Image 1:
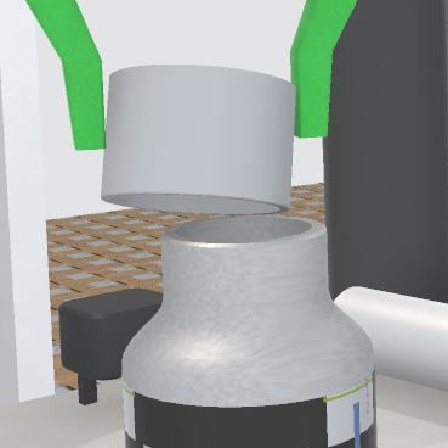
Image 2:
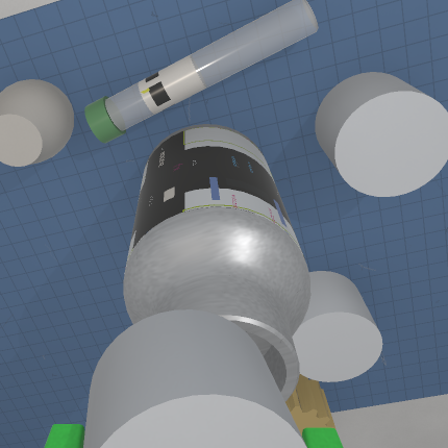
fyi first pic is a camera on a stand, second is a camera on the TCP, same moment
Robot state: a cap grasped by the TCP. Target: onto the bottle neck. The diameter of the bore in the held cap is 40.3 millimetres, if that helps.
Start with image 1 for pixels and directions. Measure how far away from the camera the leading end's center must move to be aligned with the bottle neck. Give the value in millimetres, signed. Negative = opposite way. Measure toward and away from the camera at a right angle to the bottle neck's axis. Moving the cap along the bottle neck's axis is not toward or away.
0
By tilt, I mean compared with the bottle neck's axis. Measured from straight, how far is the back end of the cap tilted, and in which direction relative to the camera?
15°, away from the camera
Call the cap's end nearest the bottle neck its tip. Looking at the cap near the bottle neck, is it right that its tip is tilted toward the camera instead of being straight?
Yes
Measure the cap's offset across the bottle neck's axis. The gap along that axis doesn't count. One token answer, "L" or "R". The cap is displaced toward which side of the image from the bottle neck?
L
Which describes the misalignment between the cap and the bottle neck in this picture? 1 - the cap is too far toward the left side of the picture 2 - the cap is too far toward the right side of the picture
1
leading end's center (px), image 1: [195, 204]
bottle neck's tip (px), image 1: [244, 228]
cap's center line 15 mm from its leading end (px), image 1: [199, 142]
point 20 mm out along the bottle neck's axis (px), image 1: [240, 145]
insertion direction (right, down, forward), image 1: [0.03, 0.99, 0.11]
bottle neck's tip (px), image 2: [223, 375]
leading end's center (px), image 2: [180, 393]
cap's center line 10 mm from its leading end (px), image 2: [186, 424]
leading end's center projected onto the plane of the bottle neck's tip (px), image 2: [180, 371]
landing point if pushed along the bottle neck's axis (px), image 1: [196, 230]
